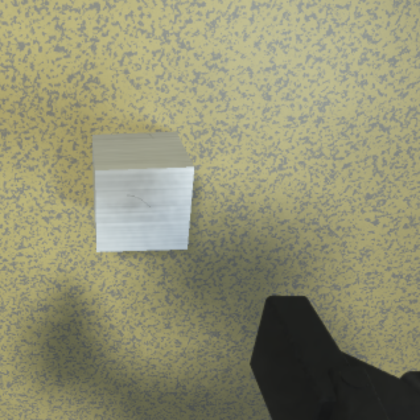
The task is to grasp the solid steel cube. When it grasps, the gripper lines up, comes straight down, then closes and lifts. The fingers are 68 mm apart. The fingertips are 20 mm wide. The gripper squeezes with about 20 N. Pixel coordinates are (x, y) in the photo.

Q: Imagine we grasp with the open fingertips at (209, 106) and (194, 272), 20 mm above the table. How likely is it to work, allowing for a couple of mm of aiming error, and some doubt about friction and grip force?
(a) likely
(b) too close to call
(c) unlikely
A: a
